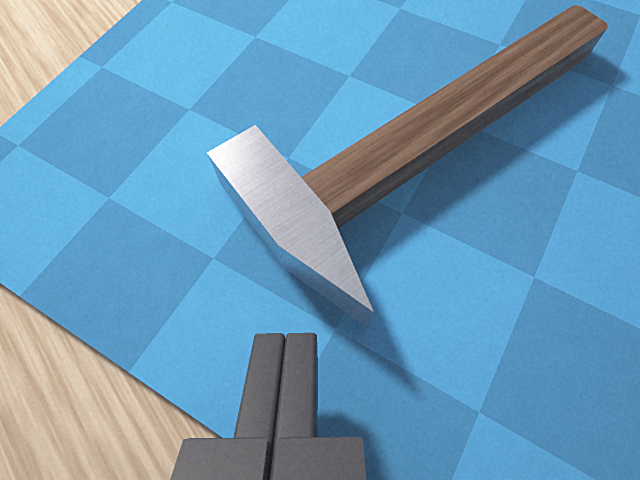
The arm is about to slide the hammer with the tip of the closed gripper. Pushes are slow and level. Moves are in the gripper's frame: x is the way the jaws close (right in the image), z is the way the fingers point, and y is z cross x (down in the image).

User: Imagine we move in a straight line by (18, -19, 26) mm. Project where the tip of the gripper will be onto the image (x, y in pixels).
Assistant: (339, 258)

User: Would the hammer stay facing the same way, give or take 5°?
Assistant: No.

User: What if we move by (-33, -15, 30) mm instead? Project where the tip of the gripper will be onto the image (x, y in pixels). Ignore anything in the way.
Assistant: (200, 265)

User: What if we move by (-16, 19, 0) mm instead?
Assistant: (245, 393)

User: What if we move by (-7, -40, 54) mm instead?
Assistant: (272, 175)

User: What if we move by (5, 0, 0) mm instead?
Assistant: (303, 352)

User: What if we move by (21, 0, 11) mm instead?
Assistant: (350, 329)

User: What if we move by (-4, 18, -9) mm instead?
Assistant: (275, 413)
